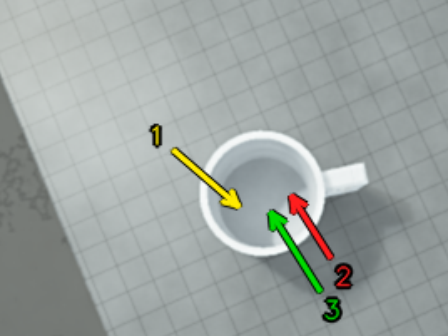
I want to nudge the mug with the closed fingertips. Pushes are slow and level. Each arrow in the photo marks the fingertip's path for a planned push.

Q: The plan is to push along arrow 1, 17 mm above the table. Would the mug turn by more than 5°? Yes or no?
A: Yes
